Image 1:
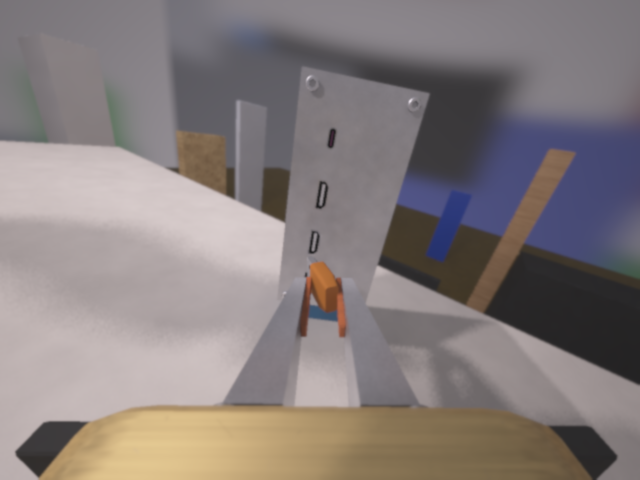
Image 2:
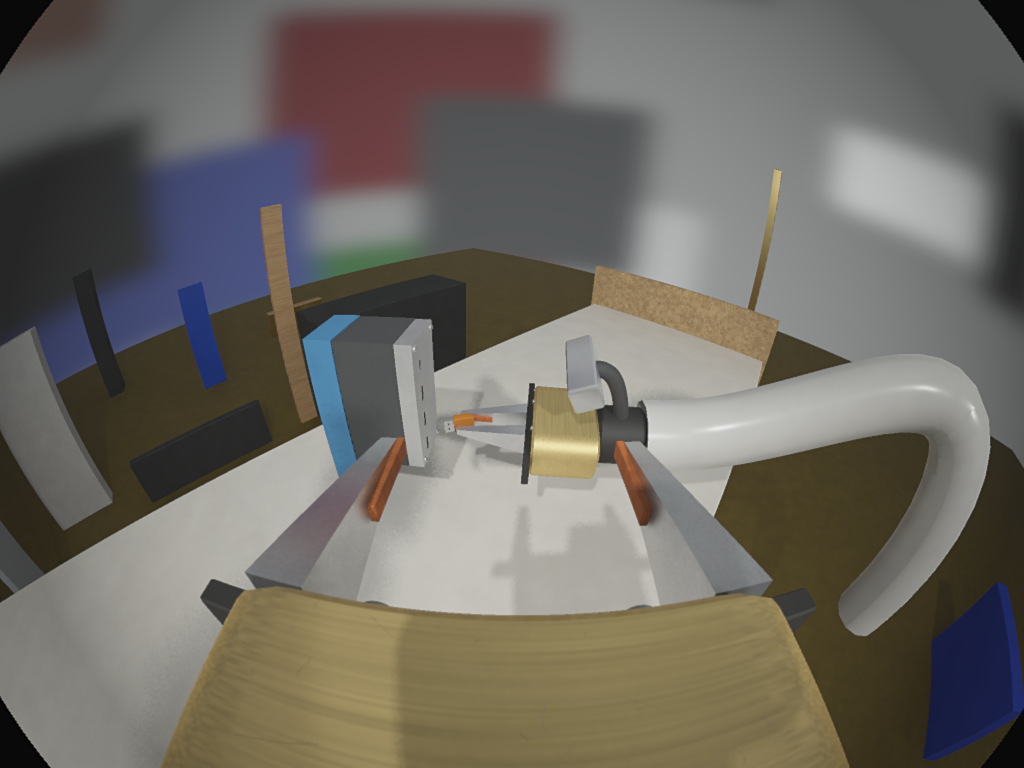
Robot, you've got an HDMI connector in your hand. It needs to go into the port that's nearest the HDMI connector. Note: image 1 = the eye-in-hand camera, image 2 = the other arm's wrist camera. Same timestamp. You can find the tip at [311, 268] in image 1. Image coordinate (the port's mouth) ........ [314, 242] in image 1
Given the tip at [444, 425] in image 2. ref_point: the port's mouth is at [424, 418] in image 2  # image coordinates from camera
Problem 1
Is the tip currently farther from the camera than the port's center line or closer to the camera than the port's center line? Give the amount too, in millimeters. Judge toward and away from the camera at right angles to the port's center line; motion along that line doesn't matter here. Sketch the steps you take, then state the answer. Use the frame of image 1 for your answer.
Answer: Image 1: tip at [311, 268], port at [314, 242]
Image 2: tip at [444, 425], port at [424, 418]
Let g be the gap along the axis, d the offset away from image 1's camera, and s the offset to the right in image 1
s ≈ 0.0 mm
In image 1 it looks 13.0 mm out along the axis: 0.42 g + 0.91 d = 13.0
In image 2 it looks 18.2 mm out along the axis: 0.96 g + 0.17 d + 0.21 s = 18.2
Solving: g = 17.9 mm, d = 6.0 mm
Answer: Farther, 6.0 mm
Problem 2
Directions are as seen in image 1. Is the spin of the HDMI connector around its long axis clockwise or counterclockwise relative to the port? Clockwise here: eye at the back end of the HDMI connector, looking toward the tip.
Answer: Counterclockwise
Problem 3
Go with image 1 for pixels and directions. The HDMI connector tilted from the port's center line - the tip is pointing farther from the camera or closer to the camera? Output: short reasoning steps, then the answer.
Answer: Tip at [311, 268]
20 mm back along its center line: [325, 289]
If it were straight, that would be at [308, 291]
The difference has a component of 2.1 px closer to the camera
At about 1.88 px/mm, that's 2.1 / 1.88 = 1.1 mm
Its back end leans asin(1.1 / 20) = 3° that way, so its tip points farther from the camera
Answer: Farther
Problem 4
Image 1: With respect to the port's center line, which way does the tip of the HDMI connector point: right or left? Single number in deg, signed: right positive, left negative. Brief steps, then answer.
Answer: Tip at [311, 268]
20 mm back along its center line: [325, 289]
If it were straight, that would be at [308, 291]
The difference has a component of 16.1 px right
At about 2.28 px/mm, that's 16.1 / 2.28 = 7.1 mm
Its back end leans asin(7.1 / 20) = 21° that way, so its tip points left
Answer: -21
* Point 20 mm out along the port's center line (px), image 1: [312, 260]
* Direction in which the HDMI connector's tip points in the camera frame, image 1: [-0.36, -0.38, 0.85]
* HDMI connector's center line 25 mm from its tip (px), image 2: [470, 420]
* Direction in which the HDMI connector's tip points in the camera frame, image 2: [-0.96, 0.16, -0.23]
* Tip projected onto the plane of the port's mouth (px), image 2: [425, 423]
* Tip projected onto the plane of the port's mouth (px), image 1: [313, 252]
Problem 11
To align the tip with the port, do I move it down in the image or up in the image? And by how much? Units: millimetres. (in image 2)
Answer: Up, 4.6 mm
